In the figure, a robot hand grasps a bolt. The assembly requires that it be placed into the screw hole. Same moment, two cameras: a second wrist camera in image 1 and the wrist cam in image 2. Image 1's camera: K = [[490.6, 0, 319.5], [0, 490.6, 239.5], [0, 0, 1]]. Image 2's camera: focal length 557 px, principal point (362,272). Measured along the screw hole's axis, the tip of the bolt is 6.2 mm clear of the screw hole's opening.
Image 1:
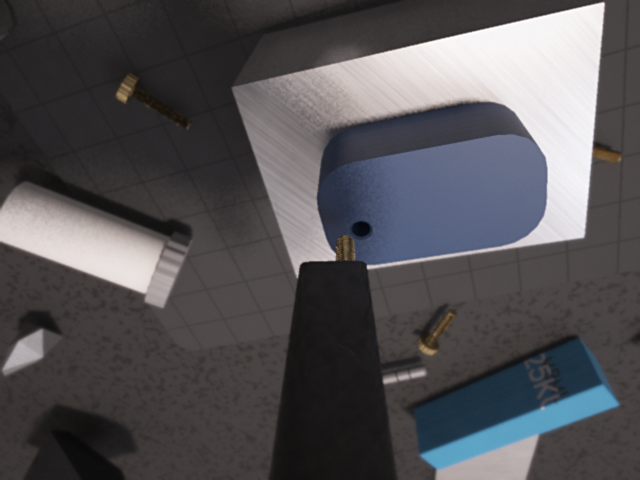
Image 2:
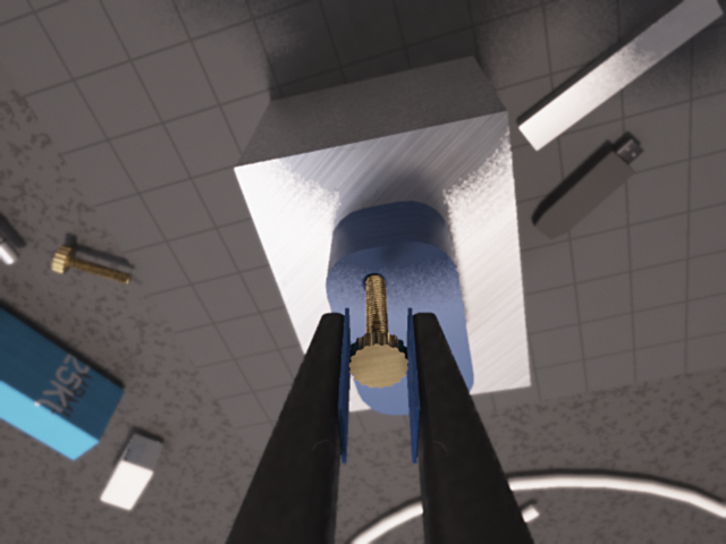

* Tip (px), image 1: (345,242)
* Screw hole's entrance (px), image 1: (361,230)
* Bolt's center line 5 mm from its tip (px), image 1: (345,253)
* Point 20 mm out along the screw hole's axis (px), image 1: (362,276)
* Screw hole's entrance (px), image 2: (374,283)
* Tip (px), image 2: (375,283)
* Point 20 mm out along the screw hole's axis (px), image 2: (374,333)
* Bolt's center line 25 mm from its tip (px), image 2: (378,353)
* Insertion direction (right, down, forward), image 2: [0.02, -0.56, 0.83]
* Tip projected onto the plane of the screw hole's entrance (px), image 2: (375,269)
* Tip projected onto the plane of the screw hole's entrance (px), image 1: (345,229)

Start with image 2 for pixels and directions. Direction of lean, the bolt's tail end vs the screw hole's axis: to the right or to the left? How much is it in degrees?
Right, 1 deg

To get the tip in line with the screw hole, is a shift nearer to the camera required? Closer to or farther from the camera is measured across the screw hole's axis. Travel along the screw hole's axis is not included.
No

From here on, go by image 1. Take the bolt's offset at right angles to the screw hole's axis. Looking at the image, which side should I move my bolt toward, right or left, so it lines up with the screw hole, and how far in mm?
Right, 4.3 mm

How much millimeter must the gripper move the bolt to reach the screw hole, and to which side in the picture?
4.3 mm to the right
